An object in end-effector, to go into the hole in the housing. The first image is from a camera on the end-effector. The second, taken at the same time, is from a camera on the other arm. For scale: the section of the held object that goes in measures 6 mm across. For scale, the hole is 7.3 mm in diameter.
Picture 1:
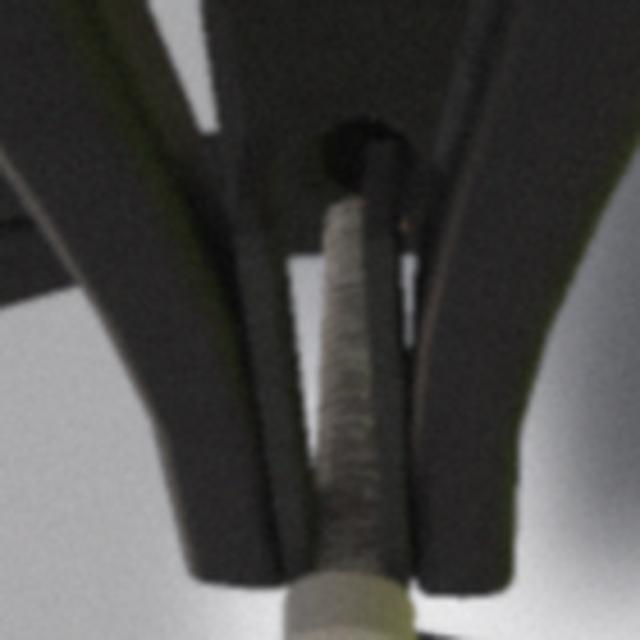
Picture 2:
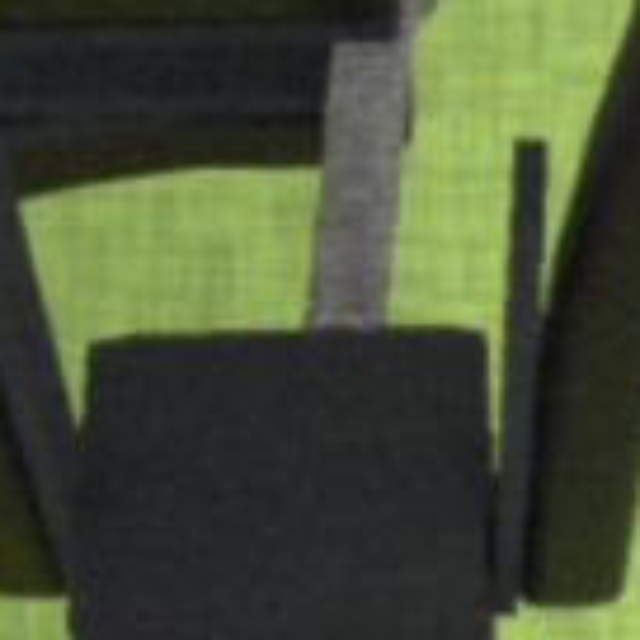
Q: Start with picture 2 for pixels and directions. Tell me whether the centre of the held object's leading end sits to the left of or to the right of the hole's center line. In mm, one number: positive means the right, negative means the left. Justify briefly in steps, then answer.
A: Tip at (342, 346), hole at (339, 406)
Gap along the axis ≈ 5.0 mm
Pushed straight in, it lands at (340, 407)
Its miss has a component of 1.0 px to the right
Scale that way ≈ 14.21 px/mm
Offset = 1.0 / 14.21 = 0.1 mm
=> 0.1
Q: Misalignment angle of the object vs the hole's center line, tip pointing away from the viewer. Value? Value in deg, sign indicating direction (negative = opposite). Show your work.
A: Tip at (342, 346)
20 mm back along its center line: (367, 111)
If it were straight, that would be at (351, 111)
The difference has a component of 1.2 px toward the viewer
At about 10.22 px/mm, that's 1.2 / 10.22 = 0.1 mm
Its back end leans asin(0.1 / 20) = 0° that way
=> 0
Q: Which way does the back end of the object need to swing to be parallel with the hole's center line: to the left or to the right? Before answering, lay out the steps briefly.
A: Tip at (342, 346)
20 mm back along its center line: (367, 111)
If it were straight, that would be at (351, 111)
The difference has a component of 16.6 px to the right
At about 13.59 px/mm, that's 16.6 / 13.59 = 1.2 mm
Its back end leans asin(1.2 / 20) = 3° that way, so its tip points to the left
=> Left
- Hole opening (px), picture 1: (365, 171)
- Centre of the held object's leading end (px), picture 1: (365, 224)
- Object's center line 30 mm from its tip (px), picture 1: (350, 587)
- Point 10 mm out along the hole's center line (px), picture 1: (360, 278)
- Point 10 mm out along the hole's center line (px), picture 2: (343, 284)
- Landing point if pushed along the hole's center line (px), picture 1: (368, 171)
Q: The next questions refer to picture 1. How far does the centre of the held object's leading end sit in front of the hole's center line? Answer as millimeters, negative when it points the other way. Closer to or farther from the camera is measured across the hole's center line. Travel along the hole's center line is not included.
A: 0.0
